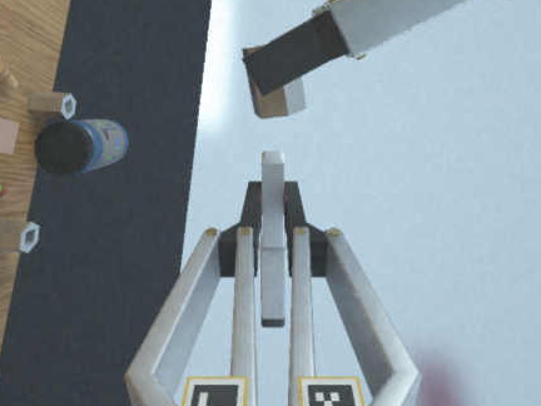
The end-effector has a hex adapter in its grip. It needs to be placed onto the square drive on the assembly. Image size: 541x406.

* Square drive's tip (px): (273, 154)
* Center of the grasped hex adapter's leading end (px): (280, 111)
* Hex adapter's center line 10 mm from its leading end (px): (277, 93)
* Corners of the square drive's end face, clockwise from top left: (263, 150), (282, 150), (282, 159), (263, 159)
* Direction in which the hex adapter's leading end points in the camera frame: [0.18, 0.95, 0.25]
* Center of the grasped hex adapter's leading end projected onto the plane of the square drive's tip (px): (279, 150)
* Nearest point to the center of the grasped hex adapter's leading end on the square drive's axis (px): (273, 115)
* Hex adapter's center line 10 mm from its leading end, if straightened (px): (280, 94)
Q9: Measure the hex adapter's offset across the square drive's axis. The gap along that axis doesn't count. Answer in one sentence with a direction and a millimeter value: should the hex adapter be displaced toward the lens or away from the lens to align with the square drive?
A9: It should be displaced 6 mm toward the lens.
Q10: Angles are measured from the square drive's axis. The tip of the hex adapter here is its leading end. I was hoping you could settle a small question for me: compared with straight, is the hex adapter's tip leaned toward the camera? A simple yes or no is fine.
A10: Yes
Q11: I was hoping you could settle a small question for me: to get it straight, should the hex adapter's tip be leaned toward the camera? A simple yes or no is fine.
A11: No
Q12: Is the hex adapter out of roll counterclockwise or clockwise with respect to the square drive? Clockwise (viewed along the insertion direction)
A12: Counterclockwise
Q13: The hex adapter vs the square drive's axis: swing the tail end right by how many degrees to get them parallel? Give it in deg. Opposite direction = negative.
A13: 10
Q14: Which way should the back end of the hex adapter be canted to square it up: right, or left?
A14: It should be canted right.
